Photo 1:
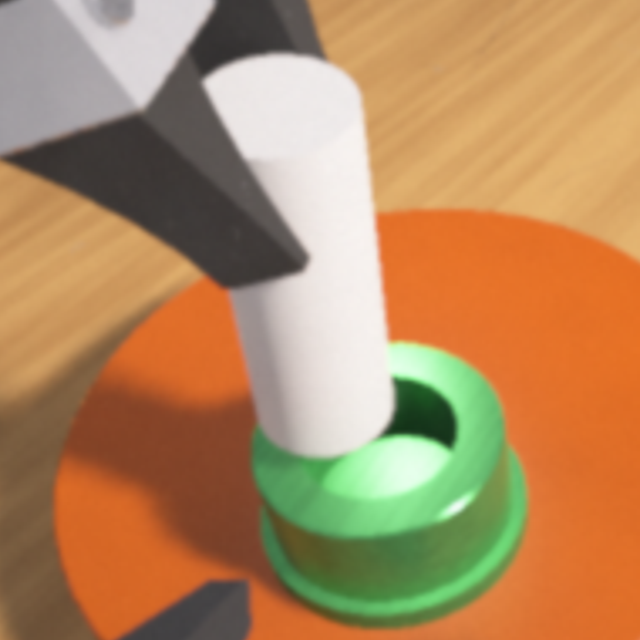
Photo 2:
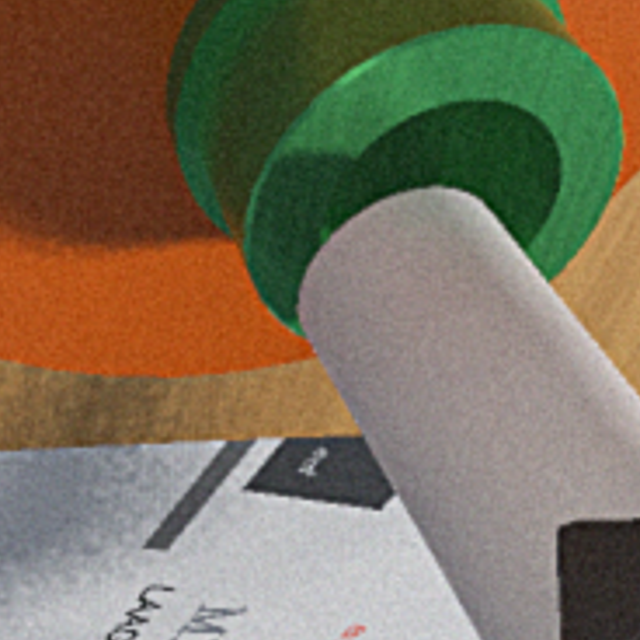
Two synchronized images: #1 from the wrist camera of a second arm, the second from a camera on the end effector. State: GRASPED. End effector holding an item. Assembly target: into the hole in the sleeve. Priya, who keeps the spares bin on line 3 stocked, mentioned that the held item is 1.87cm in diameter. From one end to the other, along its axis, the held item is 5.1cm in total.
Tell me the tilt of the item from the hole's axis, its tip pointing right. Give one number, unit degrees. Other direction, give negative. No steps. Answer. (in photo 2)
-4
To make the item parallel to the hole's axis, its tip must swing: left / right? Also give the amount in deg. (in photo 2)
4° right
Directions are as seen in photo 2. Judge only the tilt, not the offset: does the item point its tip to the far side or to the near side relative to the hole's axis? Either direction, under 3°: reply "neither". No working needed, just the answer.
neither
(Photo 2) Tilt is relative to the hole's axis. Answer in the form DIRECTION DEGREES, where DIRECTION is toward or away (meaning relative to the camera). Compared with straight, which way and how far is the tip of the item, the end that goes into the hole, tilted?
toward 2
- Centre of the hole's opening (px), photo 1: [378, 433]
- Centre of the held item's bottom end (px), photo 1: [325, 404]
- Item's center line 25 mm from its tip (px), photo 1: [304, 276]
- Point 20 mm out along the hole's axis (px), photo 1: [354, 336]
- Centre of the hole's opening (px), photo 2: [446, 210]
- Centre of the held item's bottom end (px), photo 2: [401, 278]
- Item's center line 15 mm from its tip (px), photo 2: [486, 402]
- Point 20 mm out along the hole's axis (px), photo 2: [545, 368]
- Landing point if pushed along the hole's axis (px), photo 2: [377, 234]
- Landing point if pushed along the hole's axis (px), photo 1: [333, 431]
